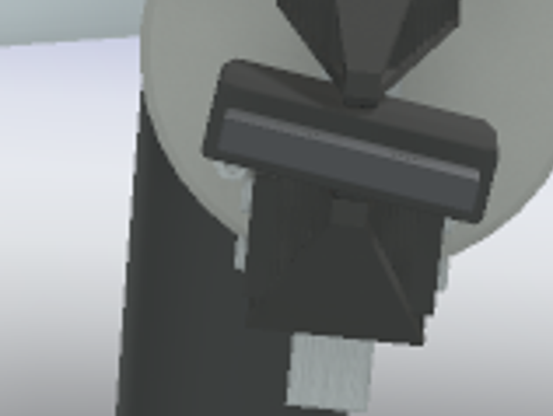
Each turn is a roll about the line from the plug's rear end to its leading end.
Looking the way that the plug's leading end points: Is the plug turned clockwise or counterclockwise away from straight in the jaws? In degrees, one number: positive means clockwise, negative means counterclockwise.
-8
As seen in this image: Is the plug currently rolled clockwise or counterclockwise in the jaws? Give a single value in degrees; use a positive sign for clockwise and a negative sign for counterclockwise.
8
